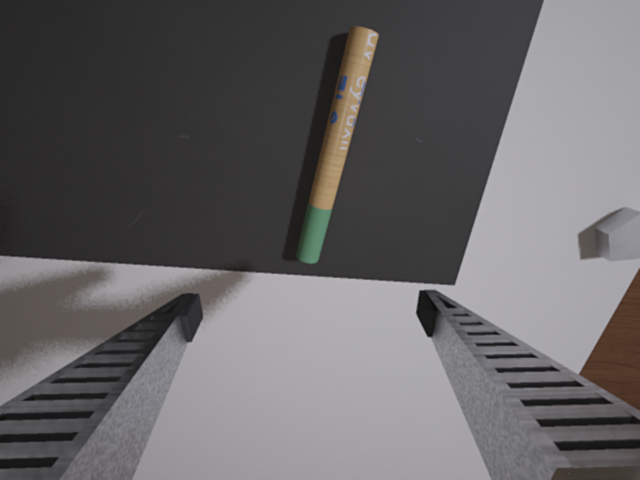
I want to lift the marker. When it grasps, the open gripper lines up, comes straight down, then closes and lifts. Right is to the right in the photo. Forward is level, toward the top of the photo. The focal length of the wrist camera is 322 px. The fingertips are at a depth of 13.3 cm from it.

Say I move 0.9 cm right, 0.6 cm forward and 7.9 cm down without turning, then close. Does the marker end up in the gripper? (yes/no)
no

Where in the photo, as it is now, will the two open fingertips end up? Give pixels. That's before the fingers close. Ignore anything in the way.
(252, 221) and (393, 220)

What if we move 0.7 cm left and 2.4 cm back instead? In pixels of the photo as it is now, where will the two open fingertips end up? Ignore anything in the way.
(194, 350) and (395, 346)

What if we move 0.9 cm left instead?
(180, 305) and (396, 302)
